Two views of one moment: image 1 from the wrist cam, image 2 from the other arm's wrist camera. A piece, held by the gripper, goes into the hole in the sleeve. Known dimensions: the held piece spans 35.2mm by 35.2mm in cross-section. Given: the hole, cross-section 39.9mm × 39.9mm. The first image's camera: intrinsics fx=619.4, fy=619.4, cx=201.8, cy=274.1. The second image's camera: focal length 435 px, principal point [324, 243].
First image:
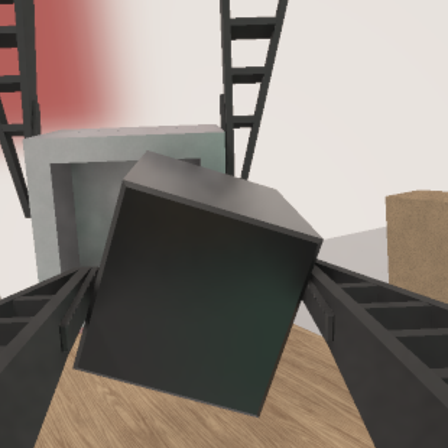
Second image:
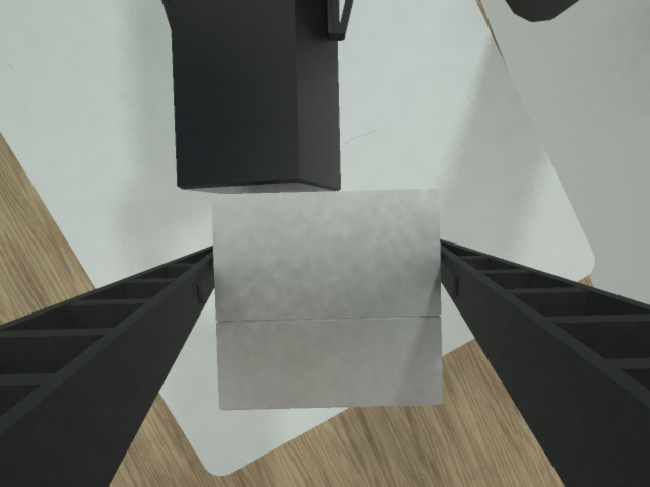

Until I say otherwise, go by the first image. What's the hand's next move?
Roll the piece 19° counterclockwise, as seen from its back end. Move the piece 17.1 mm left. Then slide it straight in.
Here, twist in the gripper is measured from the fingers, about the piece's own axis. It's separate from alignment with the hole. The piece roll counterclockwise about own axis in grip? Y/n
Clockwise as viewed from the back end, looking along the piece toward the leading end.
no
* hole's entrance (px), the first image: [130, 234]
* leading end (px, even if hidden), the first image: [193, 232]
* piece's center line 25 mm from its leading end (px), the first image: [193, 255]
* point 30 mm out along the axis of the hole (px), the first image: [118, 262]
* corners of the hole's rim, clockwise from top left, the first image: [49, 163], [200, 157], [205, 300], [64, 306]
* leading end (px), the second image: [266, 190]
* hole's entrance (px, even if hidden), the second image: [325, 198]
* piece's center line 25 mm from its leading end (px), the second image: [263, 104]
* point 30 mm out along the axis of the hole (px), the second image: [322, 95]
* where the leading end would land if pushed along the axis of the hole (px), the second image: [266, 200]
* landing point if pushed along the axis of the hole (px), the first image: [193, 230]
